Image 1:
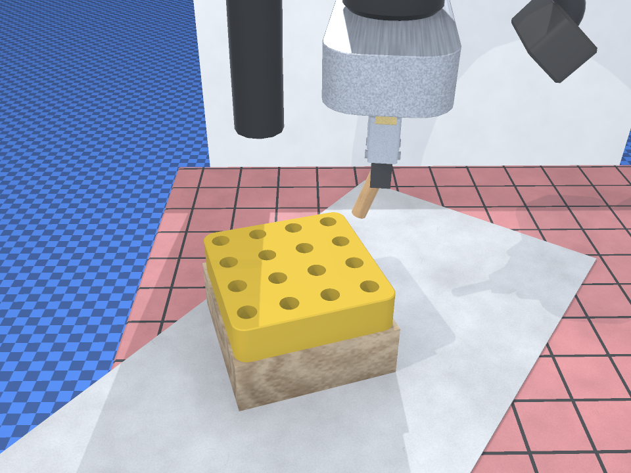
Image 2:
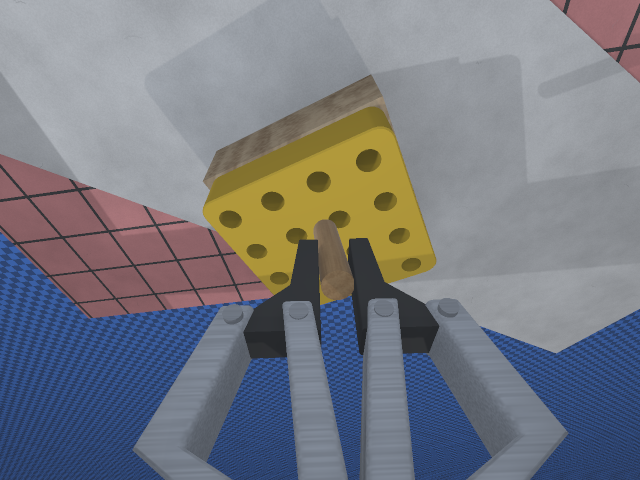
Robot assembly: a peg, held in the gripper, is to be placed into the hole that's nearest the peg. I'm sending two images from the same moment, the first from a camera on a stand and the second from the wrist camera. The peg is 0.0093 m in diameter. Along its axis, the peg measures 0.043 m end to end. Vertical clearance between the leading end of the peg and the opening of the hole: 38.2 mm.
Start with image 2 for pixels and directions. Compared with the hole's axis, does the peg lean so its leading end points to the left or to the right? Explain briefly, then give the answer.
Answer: Leading end at x=325, y=230
30 mm back along its center line: x=333, y=264
If it were straight, that would be at x=329, y=289
The difference has a component of 5.3 px to the right
At about 3.17 px/mm, that's 5.3 / 3.17 = 1.7 mm
Its rear end leans asin(1.7 / 30) = 3° that way, so its leading end points to the left
So: Left

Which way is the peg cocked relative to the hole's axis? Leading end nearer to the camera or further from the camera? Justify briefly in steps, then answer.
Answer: If it were straight, the peg would be seen about 40° from end-on
It's seen about 21° from end-on
Its rear end leans 40 - 21 = 19° nearer to the camera, so its leading end points further from the camera
So: Further

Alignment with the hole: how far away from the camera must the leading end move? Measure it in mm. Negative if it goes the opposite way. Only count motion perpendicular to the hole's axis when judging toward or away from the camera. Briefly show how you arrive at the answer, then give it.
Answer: Image 2: leading end at x=325, y=230, hole at x=318, y=182
Image 1: leading end at x=358, y=213, hole at x=354, y=262
Let g be the gap along the axis, d the offset away from image 2's camera, and s the offset to the right in image 2
s ≈ 1.5 mm
In image 2 it looks 18.8 mm out along the axis: 0.52 g + 0.86 d - 0.01 s = 18.8
In image 1 it looks 29.8 mm out along the axis: 0.8 g - 0.01 d - 0.59 s = 29.8
Solving: g = 38.3 mm, d = -1.3 mm
So: 1.3
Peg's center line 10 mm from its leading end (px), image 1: x=364, y=200
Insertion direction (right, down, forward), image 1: [-0.01, 0.83, 0.56]
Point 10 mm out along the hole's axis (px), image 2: x=319, y=193
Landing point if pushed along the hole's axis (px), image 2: x=321, y=179
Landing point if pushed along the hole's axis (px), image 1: x=356, y=264
